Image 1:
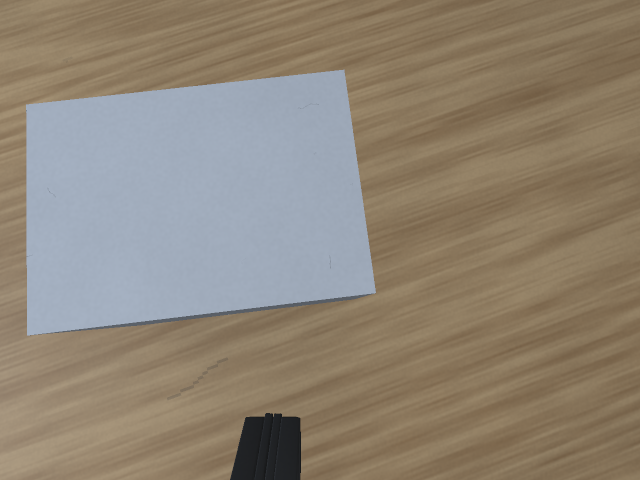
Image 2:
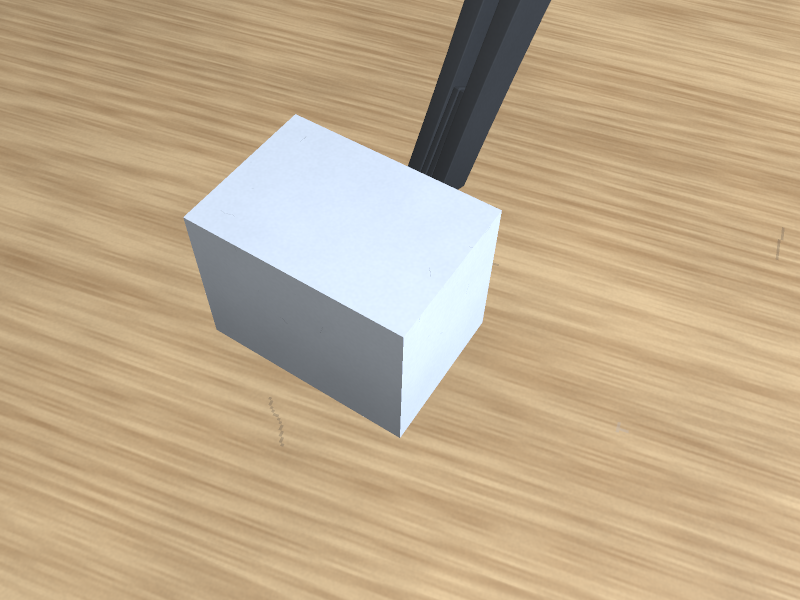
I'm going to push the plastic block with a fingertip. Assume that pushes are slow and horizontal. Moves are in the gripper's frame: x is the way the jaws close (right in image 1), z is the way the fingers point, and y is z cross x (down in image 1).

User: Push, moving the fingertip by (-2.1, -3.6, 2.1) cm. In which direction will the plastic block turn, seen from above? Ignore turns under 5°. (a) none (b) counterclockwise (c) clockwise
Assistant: c

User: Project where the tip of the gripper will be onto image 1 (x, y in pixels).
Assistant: (193, 252)

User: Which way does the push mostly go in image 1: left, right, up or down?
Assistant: up
